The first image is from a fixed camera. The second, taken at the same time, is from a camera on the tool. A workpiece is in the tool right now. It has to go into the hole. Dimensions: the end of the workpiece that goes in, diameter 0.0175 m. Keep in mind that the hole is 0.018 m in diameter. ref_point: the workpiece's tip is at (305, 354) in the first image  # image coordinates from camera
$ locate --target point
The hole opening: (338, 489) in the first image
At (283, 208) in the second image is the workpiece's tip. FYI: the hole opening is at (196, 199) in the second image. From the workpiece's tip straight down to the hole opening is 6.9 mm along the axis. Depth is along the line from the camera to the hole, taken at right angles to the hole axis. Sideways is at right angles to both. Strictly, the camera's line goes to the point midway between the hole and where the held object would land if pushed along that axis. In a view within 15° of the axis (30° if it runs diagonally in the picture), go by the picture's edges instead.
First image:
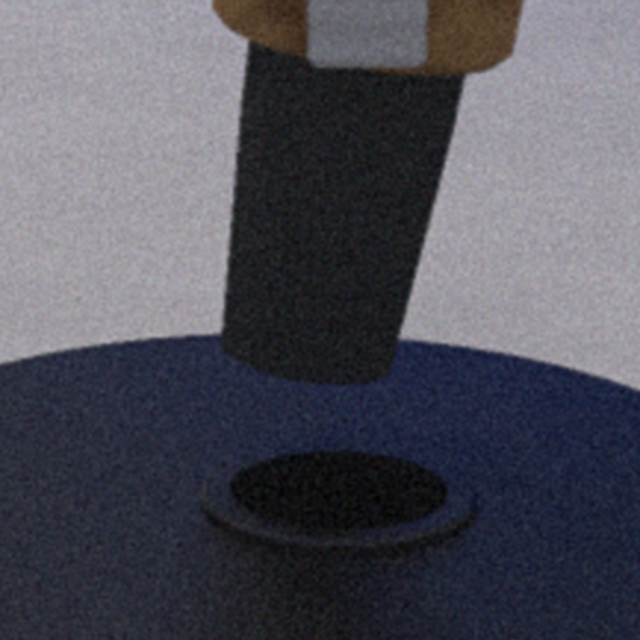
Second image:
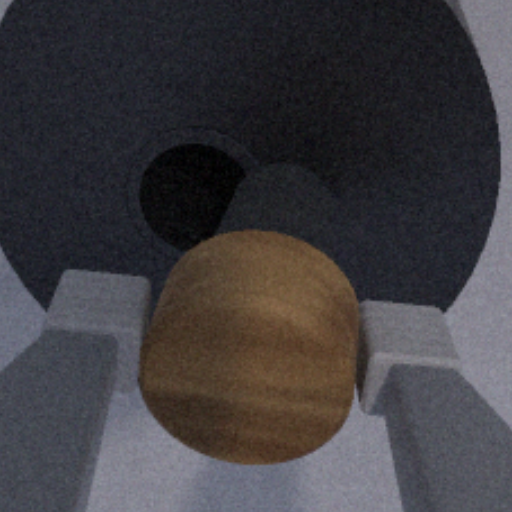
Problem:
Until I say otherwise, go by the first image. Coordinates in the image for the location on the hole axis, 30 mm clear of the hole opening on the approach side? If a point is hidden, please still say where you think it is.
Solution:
(350, 122)
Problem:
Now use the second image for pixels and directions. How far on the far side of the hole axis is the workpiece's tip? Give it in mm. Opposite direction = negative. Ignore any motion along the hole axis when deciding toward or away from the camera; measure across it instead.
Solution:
-6.6
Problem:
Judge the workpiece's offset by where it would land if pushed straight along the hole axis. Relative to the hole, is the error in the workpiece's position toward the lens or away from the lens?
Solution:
Toward the lens
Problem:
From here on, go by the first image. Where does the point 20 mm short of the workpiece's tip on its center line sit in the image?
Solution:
(345, 123)
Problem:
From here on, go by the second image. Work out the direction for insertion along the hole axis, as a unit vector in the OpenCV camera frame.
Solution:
[0.08, -0.43, 0.90]
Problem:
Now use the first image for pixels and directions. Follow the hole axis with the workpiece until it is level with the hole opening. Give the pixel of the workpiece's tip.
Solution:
(304, 430)
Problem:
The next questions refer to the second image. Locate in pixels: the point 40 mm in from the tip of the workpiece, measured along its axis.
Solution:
(246, 377)
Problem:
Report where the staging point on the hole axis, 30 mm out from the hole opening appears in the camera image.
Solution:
(155, 280)
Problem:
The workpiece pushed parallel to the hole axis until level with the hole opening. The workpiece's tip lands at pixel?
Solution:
(287, 192)
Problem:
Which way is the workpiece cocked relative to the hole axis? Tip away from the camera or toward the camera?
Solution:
Toward
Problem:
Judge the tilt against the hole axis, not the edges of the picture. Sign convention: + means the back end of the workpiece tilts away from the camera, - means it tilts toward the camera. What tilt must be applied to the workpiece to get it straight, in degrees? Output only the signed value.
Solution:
-8
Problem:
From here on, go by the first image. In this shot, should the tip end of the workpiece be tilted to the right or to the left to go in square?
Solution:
It should be tilted to the right.
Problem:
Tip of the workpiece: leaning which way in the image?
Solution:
Left
